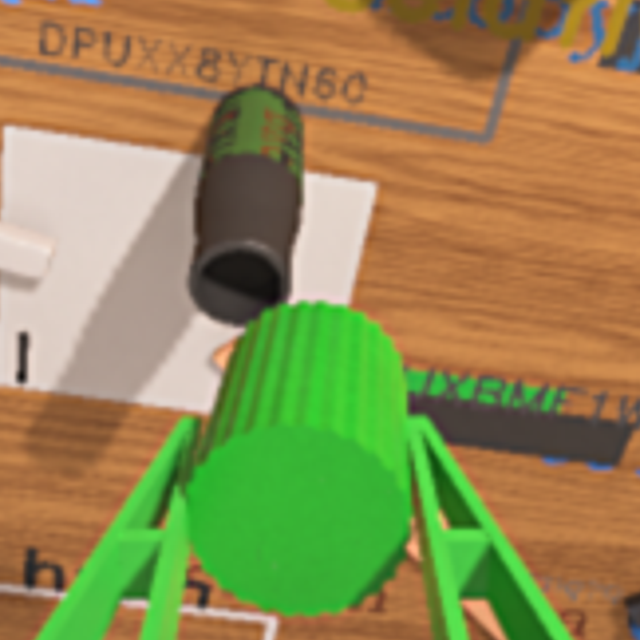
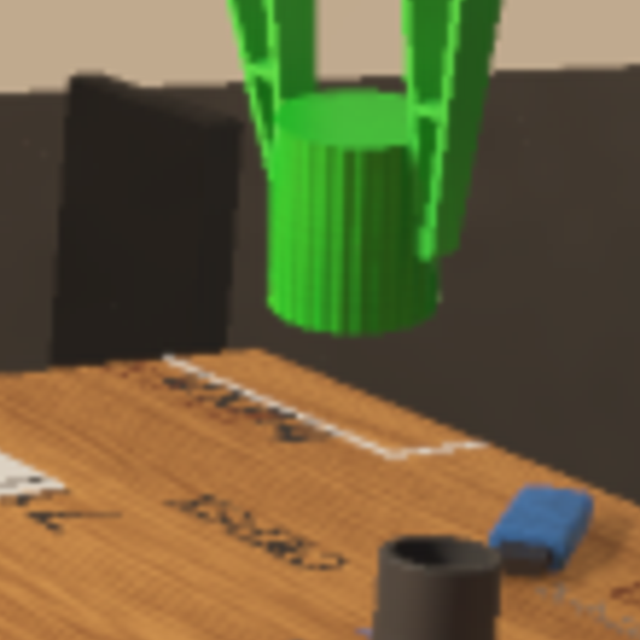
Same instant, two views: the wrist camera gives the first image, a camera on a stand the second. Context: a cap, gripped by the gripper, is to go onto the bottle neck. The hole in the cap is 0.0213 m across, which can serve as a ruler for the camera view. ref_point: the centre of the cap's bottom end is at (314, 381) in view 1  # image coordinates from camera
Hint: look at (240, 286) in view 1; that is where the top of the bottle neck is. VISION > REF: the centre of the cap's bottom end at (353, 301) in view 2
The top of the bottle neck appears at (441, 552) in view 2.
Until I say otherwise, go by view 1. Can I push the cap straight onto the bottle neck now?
No. Swing the cap's tail end 5 degrees right and 9 degrees away from the camera, pivoting on its leading end. Shift the cap 13 mm left and 11 mm away from the camera. Then slide it straight on.
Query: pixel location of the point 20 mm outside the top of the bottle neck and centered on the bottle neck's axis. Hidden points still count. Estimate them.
(232, 353)
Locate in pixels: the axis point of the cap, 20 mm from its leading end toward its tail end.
(304, 466)
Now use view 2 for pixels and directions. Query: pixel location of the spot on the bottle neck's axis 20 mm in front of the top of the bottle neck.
(452, 431)
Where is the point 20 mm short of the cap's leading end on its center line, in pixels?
(357, 182)
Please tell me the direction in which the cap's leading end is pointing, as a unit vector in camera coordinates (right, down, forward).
[-0.04, 0.93, 0.36]
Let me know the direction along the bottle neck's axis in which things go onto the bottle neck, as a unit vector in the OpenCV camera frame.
[-0.09, 0.98, 0.19]
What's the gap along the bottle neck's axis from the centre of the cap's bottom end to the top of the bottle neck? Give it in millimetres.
39 mm
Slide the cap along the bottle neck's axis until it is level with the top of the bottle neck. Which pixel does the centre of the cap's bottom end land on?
(334, 541)
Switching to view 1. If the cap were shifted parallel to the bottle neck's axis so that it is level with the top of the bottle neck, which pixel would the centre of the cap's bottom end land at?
(312, 239)
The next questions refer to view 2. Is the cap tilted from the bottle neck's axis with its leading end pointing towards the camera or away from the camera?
away
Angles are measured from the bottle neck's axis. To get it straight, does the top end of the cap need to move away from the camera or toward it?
Away
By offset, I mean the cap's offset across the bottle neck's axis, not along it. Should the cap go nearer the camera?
Yes
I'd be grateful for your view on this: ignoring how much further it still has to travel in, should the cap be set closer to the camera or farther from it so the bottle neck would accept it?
closer
